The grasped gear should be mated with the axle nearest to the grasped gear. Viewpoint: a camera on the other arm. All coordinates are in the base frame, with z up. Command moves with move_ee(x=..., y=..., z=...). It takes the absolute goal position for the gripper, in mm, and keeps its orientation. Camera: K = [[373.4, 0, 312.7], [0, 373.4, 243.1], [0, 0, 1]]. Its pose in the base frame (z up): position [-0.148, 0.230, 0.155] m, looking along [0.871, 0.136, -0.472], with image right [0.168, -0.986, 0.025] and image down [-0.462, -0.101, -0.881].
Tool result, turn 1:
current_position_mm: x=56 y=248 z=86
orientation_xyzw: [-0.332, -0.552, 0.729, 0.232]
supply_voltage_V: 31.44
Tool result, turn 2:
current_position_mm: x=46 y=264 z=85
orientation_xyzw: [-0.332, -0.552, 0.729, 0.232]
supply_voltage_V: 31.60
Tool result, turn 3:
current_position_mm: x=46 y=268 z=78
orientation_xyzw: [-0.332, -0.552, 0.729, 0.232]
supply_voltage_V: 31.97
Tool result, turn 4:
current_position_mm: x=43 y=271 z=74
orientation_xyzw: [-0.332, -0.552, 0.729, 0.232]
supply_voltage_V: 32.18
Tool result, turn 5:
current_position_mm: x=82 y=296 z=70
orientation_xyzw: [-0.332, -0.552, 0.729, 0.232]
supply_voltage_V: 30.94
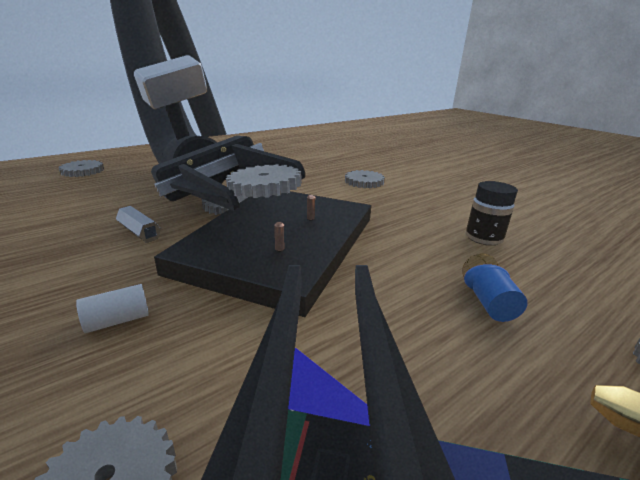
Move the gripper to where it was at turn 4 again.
move_ee(x=43, y=271, z=74)

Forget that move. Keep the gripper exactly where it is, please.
move_ee(x=82, y=296, z=70)
